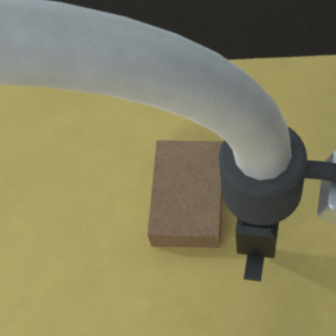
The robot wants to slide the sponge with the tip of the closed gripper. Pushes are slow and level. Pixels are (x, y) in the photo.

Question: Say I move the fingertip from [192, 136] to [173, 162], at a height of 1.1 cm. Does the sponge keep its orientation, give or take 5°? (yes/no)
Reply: no
